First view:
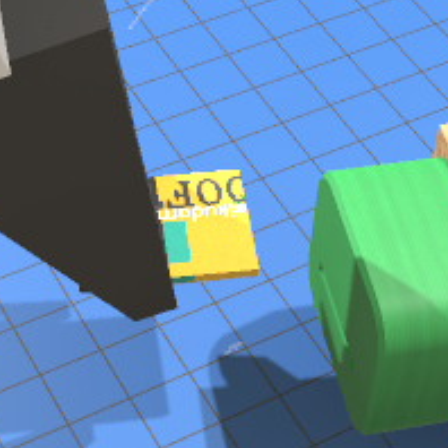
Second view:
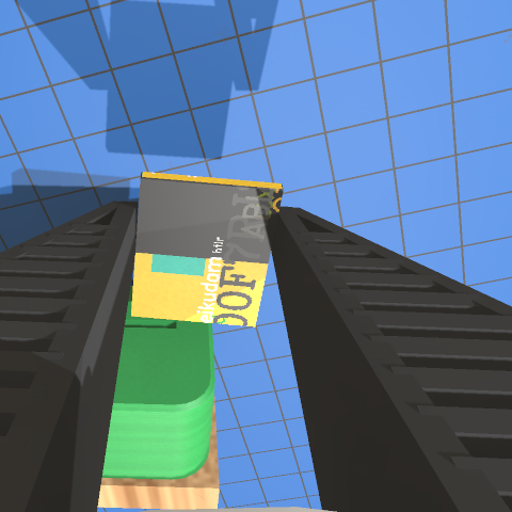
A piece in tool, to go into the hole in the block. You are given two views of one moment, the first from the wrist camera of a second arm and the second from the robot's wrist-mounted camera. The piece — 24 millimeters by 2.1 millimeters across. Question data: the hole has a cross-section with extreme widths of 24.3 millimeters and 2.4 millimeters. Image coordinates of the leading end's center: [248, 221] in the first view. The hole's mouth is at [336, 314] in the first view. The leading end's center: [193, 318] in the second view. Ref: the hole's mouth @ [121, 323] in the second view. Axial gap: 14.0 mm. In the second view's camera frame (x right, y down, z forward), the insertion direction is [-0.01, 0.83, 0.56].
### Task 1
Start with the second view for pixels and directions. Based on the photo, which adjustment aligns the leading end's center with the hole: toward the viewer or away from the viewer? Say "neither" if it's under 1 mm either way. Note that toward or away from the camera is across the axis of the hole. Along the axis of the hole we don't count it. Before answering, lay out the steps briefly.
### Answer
The second view: leading end at [193, 318], hole at [121, 323]
The first view: leading end at [248, 221], hole at [336, 314]
Let g be the gap along the axis, d the offset away from the second view's camera, and s the offset to the right in the second view
s ≈ 14.7 mm
In the second view it looks 0.4 mm out along the axis: 0.71 g + 0.7 d - 0.05 s = 0.4
In the first view it looks 13.3 mm out along the axis: 0.97 g + 0.19 d + 0.14 s = 13.3
Solving: g = 14.1 mm, d = -12.6 mm
So: away

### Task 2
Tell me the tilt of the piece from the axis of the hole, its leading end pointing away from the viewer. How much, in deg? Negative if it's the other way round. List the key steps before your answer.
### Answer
Leading end at [193, 318]
30 mm back along its center line: [210, 190]
If it were straight, that would be at [199, 190]
The difference has a component of 0.6 px away from the viewer
At about 3.32 px/mm, that's 0.6 / 3.32 = 0.2 mm
Its tail end leans asin(0.2 / 30) = 0° that way
So: 0

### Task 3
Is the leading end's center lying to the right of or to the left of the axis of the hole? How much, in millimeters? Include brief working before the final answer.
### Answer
Leading end at [193, 318], hole at [121, 323]
Gap along the axis ≈ 14.0 mm
Pushed straight in, it lands at [190, 367]
Its miss has a component of 69.4 px to the right
Scale that way ≈ 4.71 px/mm
Offset = 69.4 / 4.71 = 14.7 mm
So: 14.7 mm right

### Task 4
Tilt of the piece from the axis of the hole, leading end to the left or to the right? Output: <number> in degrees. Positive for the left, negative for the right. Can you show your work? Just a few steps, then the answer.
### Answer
Leading end at [193, 318]
30 mm back along its center line: [210, 190]
If it were straight, that would be at [199, 190]
The difference has a component of 10.7 px to the right
At about 5.89 px/mm, that's 10.7 / 5.89 = 1.8 mm
Its tail end leans asin(1.8 / 30) = 3° that way, so its leading end points to the left
So: +3

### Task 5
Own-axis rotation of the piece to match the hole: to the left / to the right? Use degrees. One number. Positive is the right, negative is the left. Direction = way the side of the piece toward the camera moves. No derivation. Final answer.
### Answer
+1

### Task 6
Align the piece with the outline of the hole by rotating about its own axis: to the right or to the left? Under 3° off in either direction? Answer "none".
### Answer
none
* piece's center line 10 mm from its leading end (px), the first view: [194, 226]
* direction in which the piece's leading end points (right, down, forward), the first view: [0.99, -0.10, 0.13]
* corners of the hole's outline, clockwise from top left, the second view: [67, 317], [176, 320], [176, 328], [65, 325]
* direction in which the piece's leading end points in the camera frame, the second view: [-0.07, 0.83, 0.56]
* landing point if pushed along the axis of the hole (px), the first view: [322, 211]
